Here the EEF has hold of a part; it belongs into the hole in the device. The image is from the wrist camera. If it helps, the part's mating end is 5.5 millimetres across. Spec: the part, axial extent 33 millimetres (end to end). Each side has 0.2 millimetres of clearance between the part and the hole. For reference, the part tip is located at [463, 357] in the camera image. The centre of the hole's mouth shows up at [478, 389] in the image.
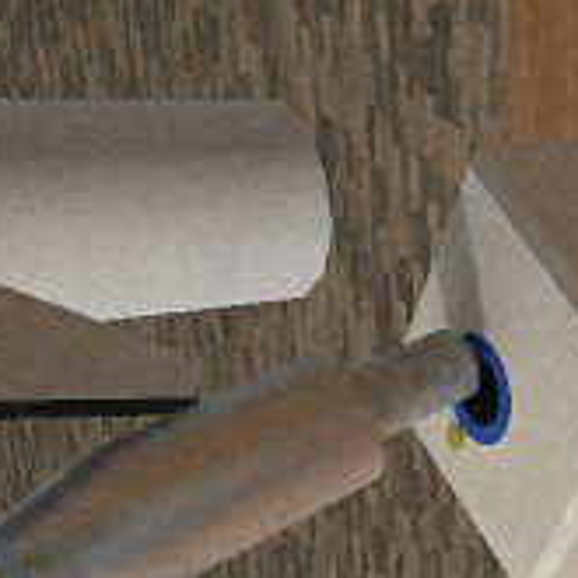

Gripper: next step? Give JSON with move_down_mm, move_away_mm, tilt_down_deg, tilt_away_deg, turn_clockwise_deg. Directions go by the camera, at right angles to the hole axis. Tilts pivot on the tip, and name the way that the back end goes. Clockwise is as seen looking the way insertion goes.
{"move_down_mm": 2.6, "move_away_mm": 0.0, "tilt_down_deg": -15, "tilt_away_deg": -1, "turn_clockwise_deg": 0}
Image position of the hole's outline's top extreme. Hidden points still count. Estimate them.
[470, 352]
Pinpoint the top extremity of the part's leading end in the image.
[453, 334]
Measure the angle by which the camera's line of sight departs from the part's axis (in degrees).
62°
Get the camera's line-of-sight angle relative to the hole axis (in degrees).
59°
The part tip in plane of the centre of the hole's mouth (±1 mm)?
yes
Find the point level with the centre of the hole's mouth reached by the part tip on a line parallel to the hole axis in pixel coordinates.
[471, 356]
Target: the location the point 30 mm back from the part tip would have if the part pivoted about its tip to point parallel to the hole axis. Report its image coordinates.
[25, 430]
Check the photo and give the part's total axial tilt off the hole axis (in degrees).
15°
